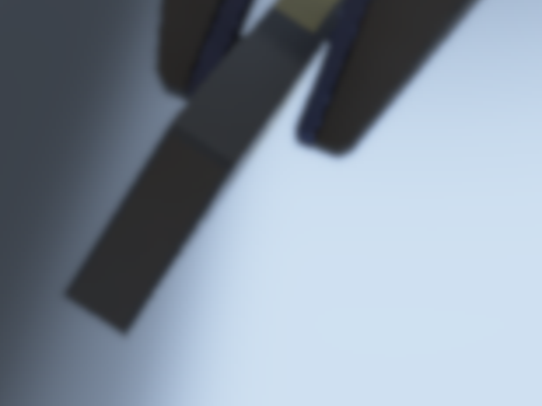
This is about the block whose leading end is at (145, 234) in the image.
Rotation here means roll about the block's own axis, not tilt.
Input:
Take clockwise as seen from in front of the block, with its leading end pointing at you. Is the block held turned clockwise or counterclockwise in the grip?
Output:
Clockwise
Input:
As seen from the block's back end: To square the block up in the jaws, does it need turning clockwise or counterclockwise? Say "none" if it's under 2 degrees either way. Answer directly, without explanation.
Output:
Clockwise
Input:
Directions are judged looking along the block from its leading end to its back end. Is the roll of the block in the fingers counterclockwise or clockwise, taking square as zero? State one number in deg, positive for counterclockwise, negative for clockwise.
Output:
-14
